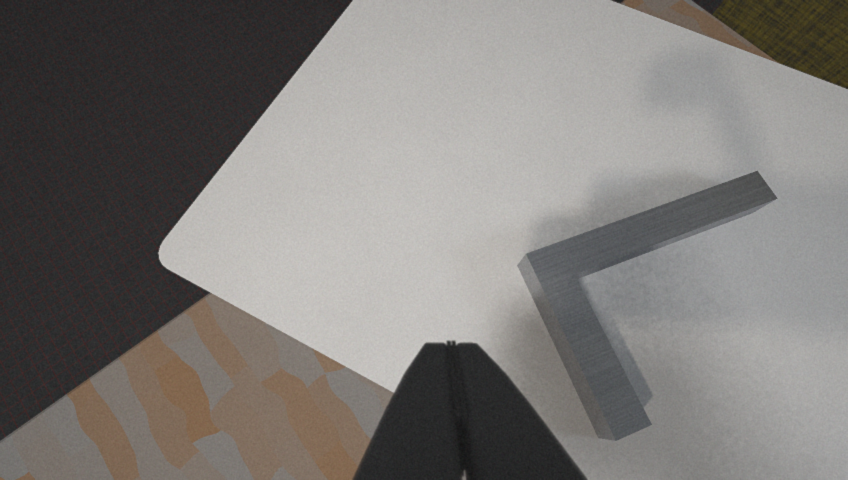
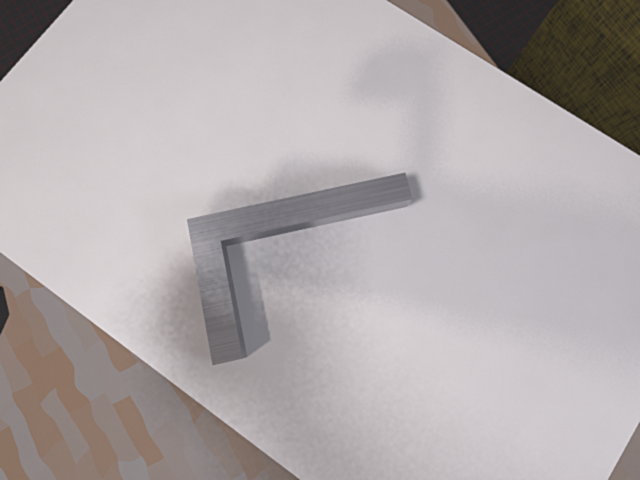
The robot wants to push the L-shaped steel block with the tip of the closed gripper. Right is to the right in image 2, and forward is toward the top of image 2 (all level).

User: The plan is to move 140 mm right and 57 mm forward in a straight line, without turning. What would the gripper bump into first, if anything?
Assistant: Nothing
